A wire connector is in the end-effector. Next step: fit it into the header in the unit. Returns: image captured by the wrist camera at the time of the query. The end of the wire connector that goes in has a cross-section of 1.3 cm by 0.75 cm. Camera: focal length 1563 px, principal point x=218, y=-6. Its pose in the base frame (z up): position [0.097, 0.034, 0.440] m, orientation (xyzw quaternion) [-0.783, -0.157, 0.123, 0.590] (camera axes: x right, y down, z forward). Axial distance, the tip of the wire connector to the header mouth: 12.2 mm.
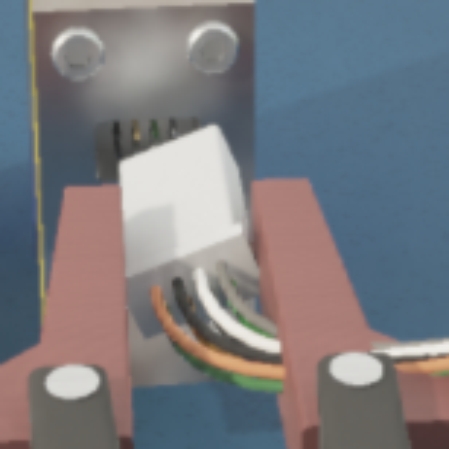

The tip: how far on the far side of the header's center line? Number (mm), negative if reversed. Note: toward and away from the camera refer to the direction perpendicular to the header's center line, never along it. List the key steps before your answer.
Tip at x=179, y=167, header at x=148, y=149
Gap along the axis ≈ 12.2 mm
Pushed straight in, it lands at x=170, y=131
Its miss has a component of 12.2 px towards the camera
Scale that way ≈ 7.2 px/mm
Offset = 12.2 / 7.2 = 1.7 mm
Answer: -1.7

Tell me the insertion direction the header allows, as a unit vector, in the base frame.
[-0.50, 0.87, 0.00]

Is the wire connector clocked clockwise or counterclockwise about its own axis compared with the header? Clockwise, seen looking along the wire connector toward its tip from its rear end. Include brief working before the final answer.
Across its tip, its midline runs from x=130, y=186 to x=228, y=147
Matched to the header, that would run from x=125, y=169 to x=232, y=165
So it's rolled about 22° counterclockwise
Answer: Counterclockwise

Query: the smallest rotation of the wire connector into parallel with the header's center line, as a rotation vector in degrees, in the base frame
[-6, -3, 2]

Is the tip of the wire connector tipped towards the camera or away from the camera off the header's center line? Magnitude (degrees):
6 degrees towards

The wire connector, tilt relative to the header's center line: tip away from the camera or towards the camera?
Towards

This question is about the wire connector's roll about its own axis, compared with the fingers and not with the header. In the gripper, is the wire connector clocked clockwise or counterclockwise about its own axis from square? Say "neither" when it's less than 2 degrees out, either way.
Counterclockwise

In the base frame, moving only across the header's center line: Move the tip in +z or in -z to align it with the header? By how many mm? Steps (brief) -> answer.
Move right ≈ -3.2 mm, along [0.85, 0.49, 0.19]
Move away from the camera ≈ 1.7 mm, along [0.17, 0.10, -0.98]
z: -3.2 × 0.19 + 1.7 × -0.98 = -2.3 mm
Answer: 2.3 mm -z

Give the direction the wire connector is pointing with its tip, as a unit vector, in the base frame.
[-0.46, 0.88, 0.11]

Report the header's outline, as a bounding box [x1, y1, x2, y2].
[94, 116, 201, 182]

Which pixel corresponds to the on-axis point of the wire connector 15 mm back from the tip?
x=186, y=231

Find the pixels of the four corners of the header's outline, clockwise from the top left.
x=94, y=122, x=200, y=116, x=201, y=176, x=96, y=182

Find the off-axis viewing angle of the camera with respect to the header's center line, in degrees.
22

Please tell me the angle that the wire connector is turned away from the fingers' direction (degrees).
0

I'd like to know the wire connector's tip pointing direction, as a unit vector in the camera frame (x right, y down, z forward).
[-0.08, -0.38, 0.92]

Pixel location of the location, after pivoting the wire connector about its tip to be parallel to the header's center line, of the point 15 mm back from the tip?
x=191, y=217

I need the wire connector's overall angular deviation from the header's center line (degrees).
7
